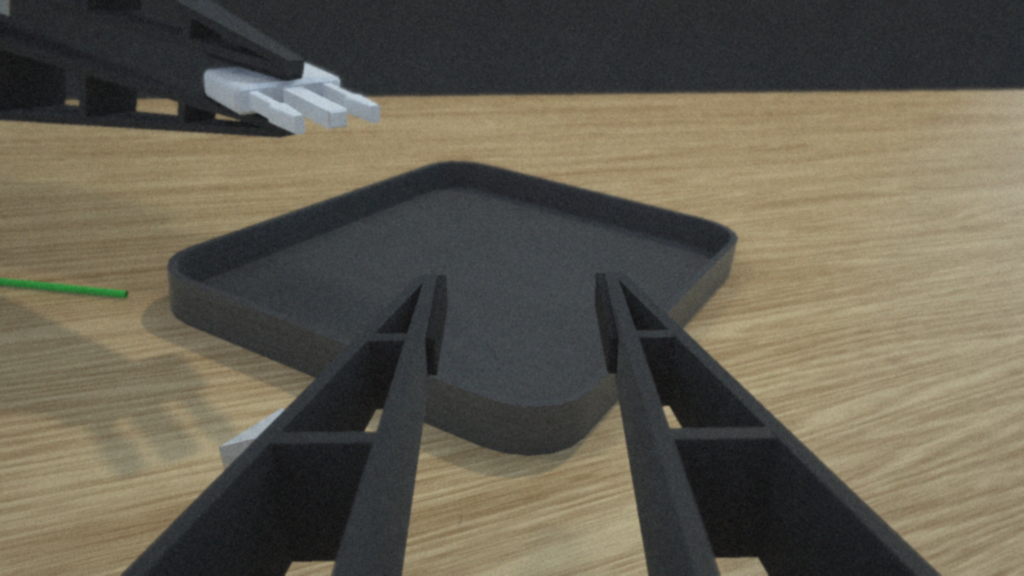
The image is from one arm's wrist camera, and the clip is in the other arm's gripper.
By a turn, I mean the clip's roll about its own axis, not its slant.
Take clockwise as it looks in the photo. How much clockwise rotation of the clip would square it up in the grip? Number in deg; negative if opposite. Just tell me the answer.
9
